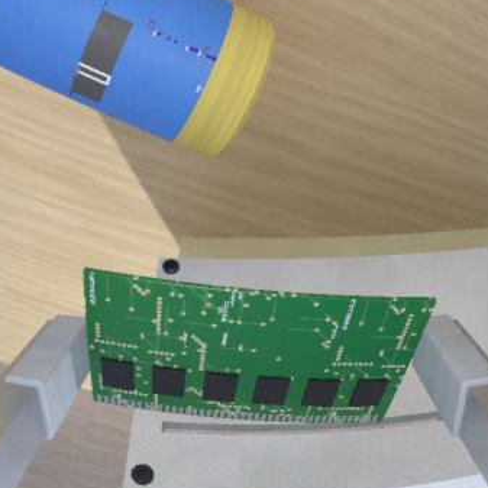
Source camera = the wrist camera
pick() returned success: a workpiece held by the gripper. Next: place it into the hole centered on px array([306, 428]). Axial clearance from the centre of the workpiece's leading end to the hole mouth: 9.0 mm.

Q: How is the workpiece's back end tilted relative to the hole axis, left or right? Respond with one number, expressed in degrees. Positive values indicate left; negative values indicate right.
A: -6
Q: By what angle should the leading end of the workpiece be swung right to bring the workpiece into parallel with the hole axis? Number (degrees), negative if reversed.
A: 6
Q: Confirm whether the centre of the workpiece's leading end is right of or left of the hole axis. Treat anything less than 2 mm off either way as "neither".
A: Left
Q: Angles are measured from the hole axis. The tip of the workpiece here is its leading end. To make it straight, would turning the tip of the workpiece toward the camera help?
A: No
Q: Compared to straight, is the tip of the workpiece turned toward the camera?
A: Yes
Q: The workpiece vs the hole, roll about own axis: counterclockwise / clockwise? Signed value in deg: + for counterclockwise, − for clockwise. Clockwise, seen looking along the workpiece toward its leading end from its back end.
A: 0
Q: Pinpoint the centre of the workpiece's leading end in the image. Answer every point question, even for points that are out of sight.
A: (240, 417)
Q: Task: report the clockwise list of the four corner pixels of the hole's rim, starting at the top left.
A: (162, 421), (442, 410), (444, 420), (161, 431)
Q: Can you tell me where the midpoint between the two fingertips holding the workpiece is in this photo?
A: (252, 350)
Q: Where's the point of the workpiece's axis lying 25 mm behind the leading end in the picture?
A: (251, 365)
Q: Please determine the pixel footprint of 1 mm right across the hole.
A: 3.2
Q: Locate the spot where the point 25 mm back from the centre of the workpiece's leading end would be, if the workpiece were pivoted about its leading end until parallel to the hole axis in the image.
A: (238, 380)
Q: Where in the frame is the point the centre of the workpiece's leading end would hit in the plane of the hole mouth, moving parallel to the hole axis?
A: (240, 428)
